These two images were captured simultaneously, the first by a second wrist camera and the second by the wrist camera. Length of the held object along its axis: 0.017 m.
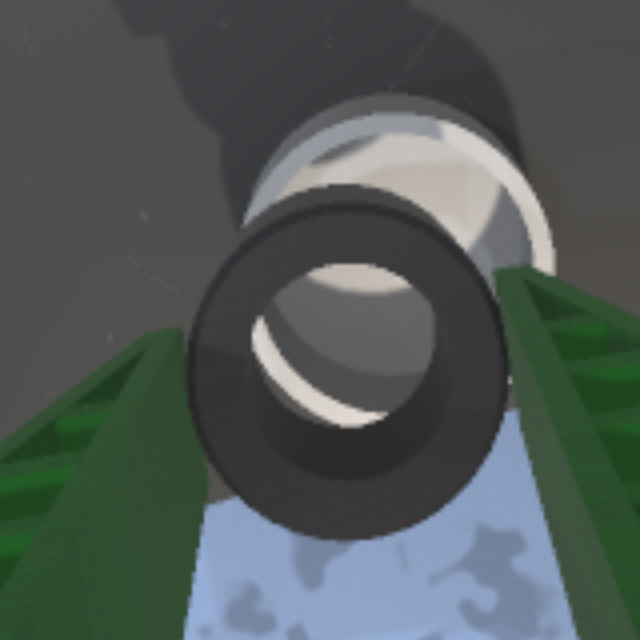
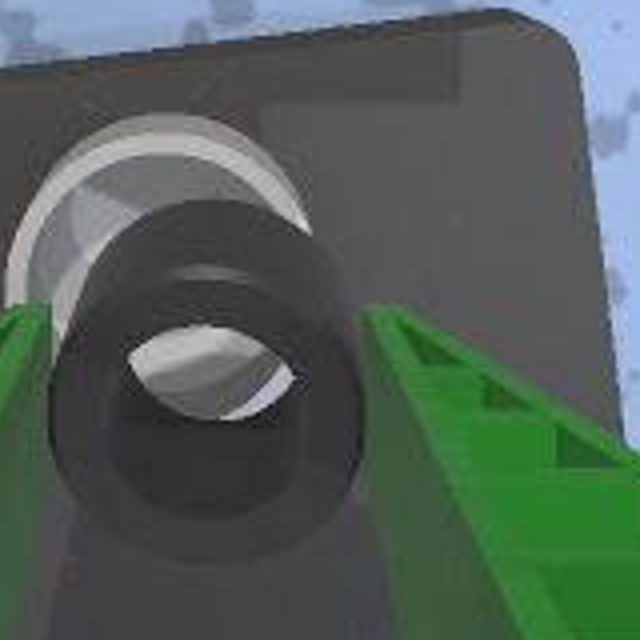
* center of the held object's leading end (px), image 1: (343, 331)
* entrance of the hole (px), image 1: (395, 273)
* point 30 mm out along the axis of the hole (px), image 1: (405, 374)
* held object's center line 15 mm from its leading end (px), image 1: (348, 365)
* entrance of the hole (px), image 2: (163, 291)
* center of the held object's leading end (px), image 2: (214, 335)
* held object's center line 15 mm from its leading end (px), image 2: (206, 411)
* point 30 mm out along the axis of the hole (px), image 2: (152, 393)
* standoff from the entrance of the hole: 15.0 mm
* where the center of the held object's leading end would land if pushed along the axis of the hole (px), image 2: (214, 290)
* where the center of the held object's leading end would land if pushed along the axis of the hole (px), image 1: (344, 284)
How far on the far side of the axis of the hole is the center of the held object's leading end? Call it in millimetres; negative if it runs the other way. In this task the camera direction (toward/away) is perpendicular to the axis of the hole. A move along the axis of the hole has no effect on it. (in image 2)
-0.5
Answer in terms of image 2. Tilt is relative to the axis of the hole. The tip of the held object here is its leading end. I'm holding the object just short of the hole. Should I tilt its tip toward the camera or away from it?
Away from the camera.
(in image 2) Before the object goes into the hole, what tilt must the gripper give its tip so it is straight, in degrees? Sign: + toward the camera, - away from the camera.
-7.4°
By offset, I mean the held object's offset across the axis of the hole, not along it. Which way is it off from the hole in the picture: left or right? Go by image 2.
Right
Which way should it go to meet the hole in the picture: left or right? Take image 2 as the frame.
Left
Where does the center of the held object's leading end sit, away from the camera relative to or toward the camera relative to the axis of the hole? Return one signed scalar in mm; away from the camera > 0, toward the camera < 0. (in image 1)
+1.0
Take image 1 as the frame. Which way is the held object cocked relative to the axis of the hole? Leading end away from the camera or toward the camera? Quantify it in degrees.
away, 7.6°
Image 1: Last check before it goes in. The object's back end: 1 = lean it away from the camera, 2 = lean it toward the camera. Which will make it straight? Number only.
1
